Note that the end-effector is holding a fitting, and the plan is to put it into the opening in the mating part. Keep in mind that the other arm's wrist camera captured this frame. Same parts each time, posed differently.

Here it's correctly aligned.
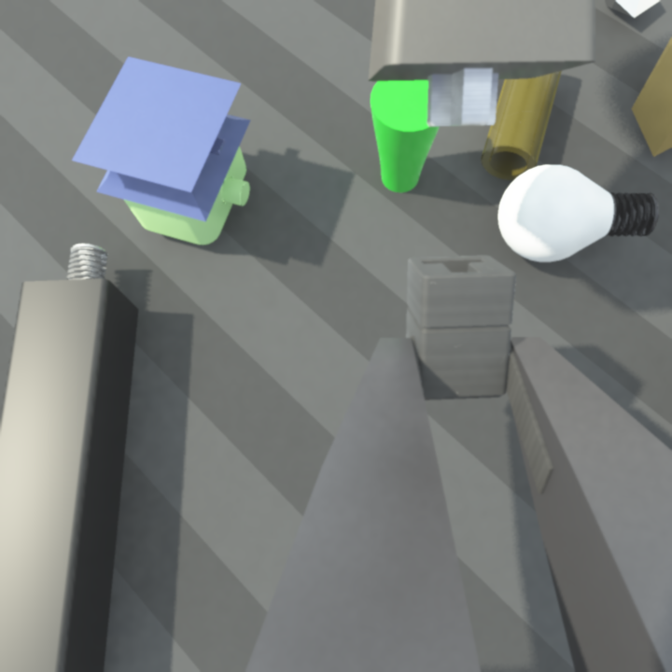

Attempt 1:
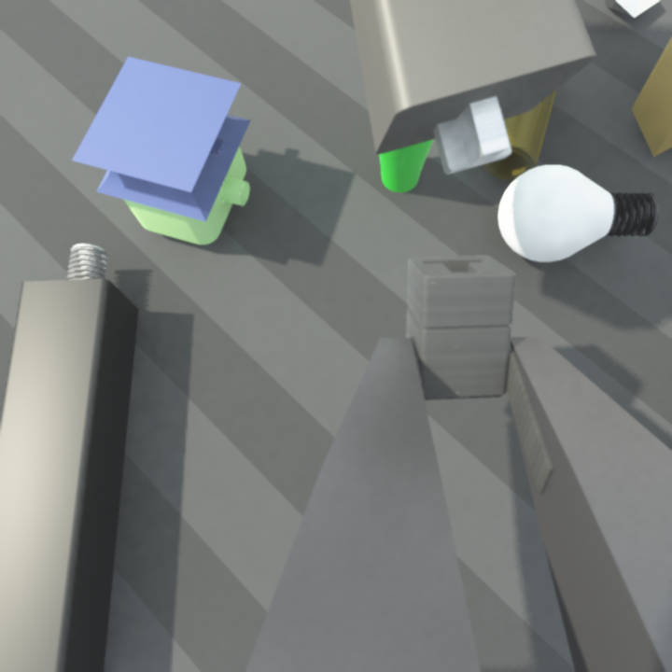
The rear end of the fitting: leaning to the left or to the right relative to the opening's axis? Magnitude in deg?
Left, 18°
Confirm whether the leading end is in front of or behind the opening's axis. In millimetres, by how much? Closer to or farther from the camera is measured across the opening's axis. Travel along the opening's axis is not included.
In front, 1.7 mm

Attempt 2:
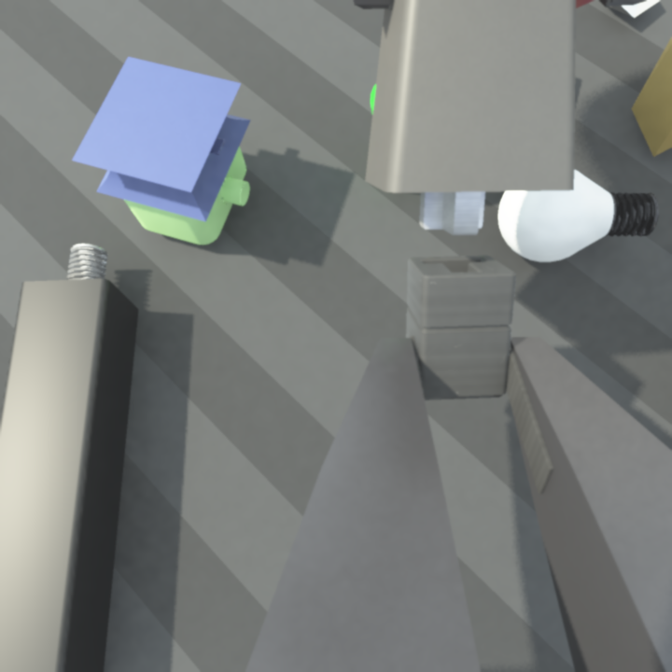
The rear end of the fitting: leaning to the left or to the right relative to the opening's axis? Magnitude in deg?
Right, 1°
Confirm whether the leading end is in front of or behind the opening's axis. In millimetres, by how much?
Behind, 2.4 mm
